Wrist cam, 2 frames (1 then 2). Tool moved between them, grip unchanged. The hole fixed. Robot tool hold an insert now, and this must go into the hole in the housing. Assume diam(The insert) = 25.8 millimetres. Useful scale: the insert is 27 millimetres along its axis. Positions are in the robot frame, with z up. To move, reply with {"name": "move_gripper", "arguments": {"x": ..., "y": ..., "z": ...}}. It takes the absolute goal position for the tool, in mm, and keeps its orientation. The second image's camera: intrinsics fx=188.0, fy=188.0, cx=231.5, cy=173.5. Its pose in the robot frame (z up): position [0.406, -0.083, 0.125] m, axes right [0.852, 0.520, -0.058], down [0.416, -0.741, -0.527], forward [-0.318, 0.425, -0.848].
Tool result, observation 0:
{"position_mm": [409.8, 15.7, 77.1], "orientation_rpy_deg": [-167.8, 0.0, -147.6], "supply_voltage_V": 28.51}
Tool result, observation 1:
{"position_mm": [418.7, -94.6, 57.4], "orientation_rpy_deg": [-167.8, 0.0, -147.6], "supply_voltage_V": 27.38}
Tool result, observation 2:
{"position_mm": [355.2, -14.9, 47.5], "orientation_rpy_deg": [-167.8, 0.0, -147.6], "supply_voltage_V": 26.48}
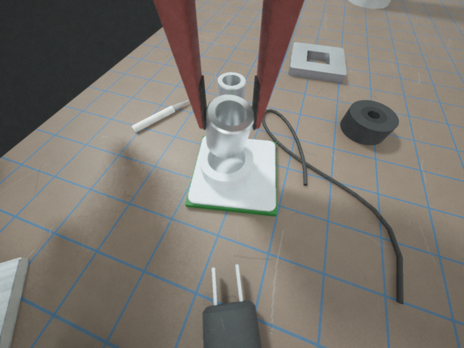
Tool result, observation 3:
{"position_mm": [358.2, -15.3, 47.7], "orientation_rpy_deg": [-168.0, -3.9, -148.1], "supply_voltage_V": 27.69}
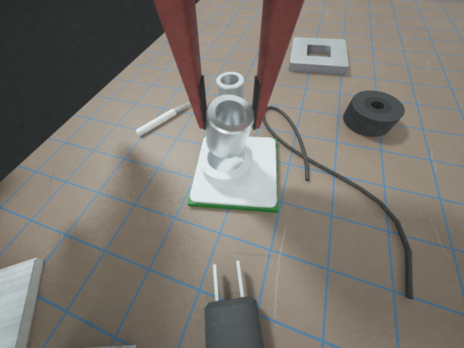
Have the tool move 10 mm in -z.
{"name": "move_gripper", "arguments": {"x": 358.2, "y": -15.3, "z": 37.7}}
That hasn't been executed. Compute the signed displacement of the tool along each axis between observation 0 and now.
[-51.6, -31.0, -29.4]
